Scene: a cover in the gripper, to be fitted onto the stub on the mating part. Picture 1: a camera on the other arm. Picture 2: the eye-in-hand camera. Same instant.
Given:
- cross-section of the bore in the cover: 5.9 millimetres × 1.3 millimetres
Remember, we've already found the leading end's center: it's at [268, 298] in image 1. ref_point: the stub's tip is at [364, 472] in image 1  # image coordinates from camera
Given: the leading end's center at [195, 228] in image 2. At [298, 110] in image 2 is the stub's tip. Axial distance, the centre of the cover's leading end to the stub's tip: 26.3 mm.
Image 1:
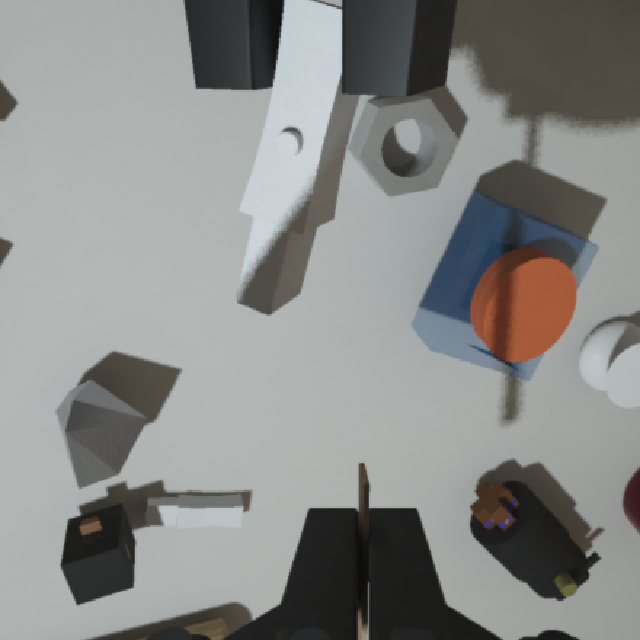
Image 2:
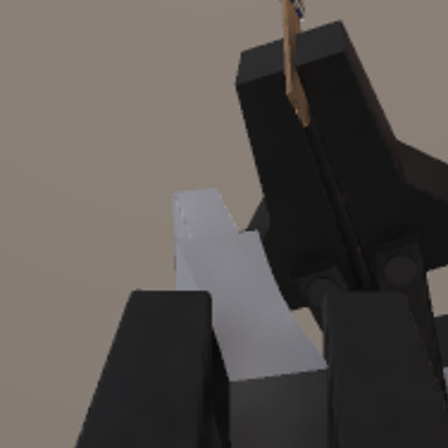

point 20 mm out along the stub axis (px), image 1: [365, 345]
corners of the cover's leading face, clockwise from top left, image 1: [233, 302], [267, 281], [300, 294], [269, 317]
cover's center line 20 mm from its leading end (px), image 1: [302, 156]
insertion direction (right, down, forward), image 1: [-0.01, 0.95, 0.31]
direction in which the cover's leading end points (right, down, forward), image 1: [-0.25, 0.91, 0.34]
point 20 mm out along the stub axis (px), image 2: [303, 177]
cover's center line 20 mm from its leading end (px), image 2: [233, 318]
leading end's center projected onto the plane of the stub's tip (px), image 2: [206, 133]
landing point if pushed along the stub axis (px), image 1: [273, 467]
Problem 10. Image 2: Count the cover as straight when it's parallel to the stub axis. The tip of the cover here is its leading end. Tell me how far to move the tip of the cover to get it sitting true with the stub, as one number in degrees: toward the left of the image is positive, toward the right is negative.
-14°
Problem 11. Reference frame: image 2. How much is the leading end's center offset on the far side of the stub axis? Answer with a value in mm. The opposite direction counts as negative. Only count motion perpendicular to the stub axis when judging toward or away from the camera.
3.8
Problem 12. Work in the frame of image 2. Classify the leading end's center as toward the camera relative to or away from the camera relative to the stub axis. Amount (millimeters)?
3.8 mm away
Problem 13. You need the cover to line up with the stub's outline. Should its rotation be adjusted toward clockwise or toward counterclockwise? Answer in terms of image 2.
It should be adjusted toward counterclockwise.
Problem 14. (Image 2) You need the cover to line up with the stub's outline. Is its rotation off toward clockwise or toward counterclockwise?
It's off toward clockwise.
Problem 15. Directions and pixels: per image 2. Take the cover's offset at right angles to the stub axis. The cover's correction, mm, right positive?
12.7 mm
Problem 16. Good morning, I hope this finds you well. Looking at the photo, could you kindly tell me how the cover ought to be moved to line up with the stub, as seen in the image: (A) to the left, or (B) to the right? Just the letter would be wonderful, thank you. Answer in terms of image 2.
B
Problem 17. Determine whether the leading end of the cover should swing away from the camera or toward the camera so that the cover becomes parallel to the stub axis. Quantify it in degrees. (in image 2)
3 degrees toward
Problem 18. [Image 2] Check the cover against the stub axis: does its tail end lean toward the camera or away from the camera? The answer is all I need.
toward
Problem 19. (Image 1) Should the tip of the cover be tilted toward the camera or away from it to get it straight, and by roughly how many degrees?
Toward the camera, 3°
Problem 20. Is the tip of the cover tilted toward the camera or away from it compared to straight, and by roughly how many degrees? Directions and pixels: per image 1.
Away from the camera, 3°
